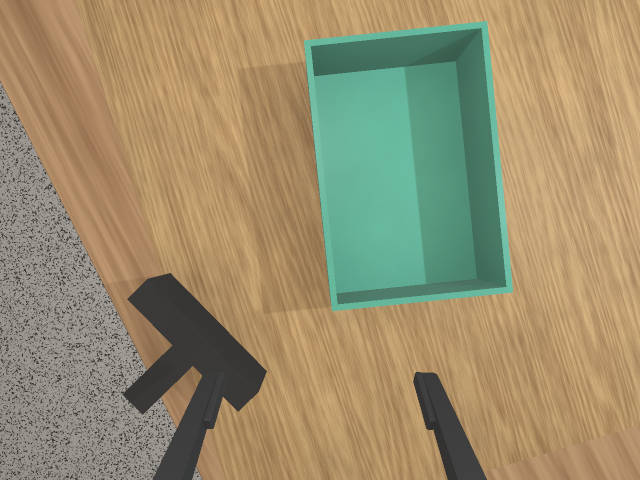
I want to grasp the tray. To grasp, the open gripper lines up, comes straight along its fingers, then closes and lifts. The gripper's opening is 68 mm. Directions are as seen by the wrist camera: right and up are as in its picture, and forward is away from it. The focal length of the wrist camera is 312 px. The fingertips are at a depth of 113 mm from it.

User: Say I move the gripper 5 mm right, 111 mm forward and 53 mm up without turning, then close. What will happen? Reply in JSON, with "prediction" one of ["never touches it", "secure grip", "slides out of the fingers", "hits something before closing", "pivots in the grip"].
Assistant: {"prediction": "secure grip"}

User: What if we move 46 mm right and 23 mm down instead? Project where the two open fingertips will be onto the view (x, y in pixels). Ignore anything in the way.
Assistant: [352, 439] and [539, 440]

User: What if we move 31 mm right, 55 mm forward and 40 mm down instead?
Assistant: [314, 405] and [440, 406]
